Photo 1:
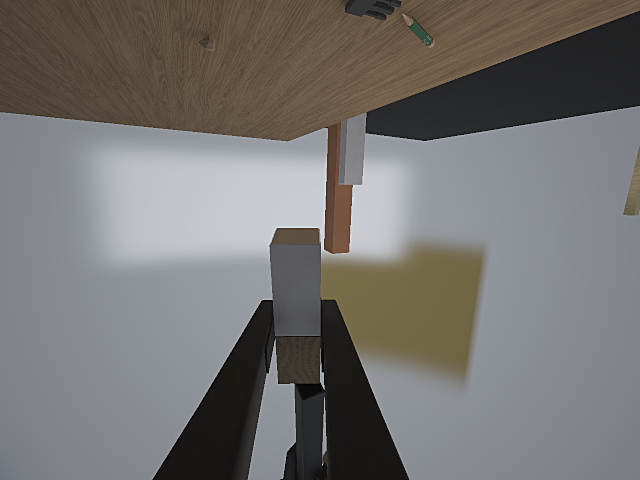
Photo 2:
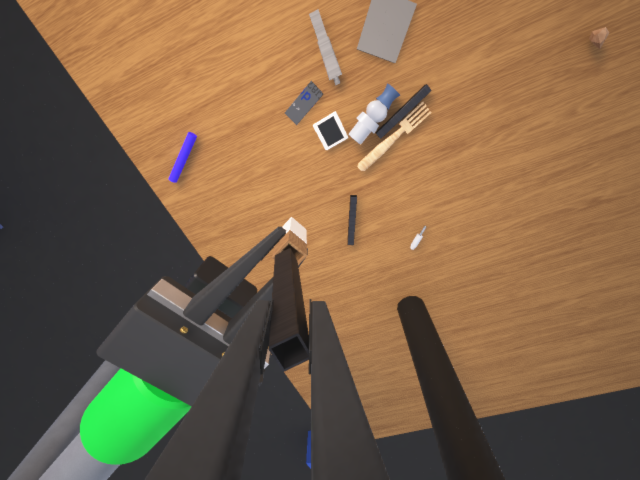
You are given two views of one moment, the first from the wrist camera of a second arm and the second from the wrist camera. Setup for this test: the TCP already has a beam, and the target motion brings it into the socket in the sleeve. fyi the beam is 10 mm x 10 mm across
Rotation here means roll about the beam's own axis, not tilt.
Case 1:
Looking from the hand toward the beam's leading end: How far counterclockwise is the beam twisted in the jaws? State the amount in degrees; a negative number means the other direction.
27

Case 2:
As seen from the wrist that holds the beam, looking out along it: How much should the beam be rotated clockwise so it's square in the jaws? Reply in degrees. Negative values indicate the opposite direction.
27

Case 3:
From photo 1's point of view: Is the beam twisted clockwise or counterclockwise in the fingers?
clockwise

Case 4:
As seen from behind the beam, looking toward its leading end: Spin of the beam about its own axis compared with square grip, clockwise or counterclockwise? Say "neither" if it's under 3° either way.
counterclockwise
